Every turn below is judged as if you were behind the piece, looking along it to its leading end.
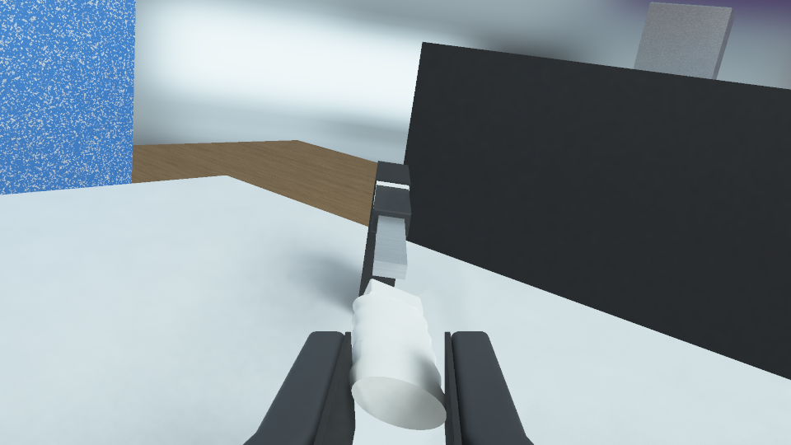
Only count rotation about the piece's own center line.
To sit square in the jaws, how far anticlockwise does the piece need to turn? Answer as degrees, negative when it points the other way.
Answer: 25

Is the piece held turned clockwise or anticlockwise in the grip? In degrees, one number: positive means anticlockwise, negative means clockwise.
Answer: -25
